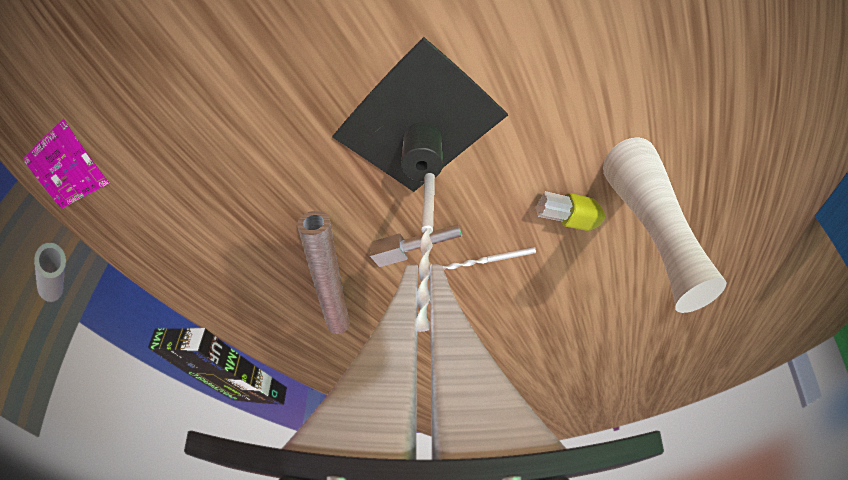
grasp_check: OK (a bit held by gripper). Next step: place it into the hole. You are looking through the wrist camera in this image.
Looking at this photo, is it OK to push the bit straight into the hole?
No. Shift the bit 0.003 m to the left and 0.001 m toward the viewer. Then guide it straight in.
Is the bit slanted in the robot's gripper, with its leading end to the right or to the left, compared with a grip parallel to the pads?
Right
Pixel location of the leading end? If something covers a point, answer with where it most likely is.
[429, 176]
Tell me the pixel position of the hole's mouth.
[421, 165]
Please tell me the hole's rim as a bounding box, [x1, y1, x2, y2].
[415, 160, 428, 170]
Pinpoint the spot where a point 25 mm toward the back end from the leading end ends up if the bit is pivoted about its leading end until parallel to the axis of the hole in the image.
[429, 223]
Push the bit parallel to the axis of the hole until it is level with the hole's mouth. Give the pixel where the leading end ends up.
[429, 168]
